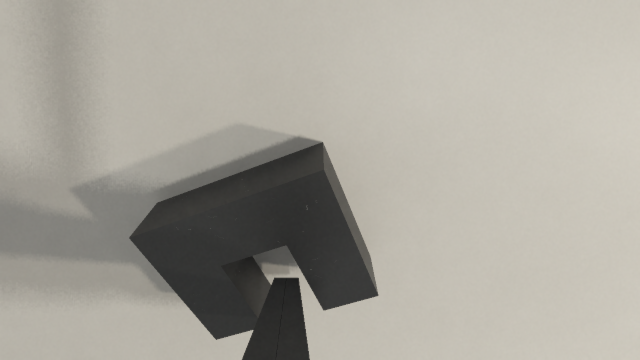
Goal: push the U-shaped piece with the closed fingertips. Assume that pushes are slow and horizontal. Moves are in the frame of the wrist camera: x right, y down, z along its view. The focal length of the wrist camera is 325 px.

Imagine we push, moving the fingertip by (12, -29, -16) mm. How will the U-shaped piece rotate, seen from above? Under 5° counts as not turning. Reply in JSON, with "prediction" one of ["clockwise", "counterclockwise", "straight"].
{"prediction": "counterclockwise"}
